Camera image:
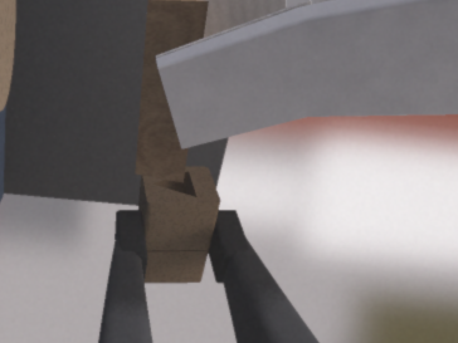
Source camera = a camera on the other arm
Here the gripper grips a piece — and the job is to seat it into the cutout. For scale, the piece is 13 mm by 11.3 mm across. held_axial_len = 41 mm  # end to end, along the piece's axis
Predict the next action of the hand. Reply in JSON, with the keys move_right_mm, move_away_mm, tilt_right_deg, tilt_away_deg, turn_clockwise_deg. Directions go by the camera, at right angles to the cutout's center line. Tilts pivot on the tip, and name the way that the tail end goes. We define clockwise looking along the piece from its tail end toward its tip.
{"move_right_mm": 5.4, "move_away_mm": 27.9, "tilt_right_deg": 1, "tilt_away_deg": -9, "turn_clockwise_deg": 6}
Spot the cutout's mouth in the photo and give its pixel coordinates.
[179, 183]
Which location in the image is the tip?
[162, 173]
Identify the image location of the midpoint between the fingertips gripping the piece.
[164, 81]
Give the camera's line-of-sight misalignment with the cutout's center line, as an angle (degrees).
56.4°
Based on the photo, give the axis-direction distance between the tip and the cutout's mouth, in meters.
0.0213 m
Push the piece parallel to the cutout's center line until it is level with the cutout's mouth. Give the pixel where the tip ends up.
[155, 232]
